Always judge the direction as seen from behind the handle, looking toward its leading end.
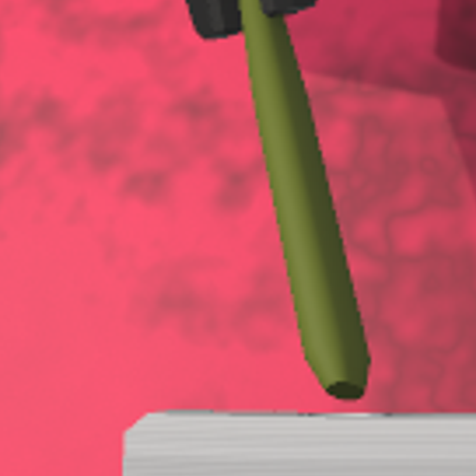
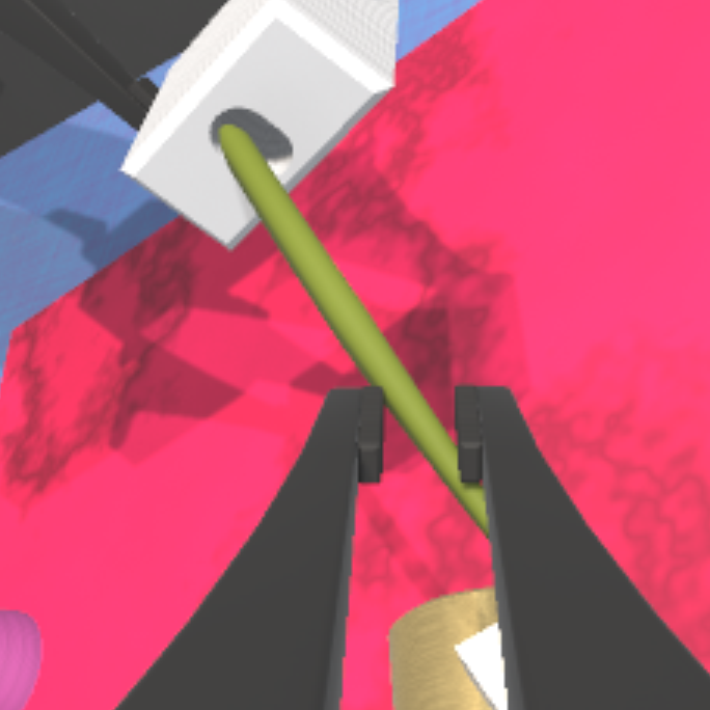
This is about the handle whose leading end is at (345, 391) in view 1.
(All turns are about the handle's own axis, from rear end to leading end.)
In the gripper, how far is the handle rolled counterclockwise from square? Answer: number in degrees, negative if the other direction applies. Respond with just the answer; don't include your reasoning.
+9
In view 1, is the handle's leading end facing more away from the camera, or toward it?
toward
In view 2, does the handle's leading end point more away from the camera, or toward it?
away
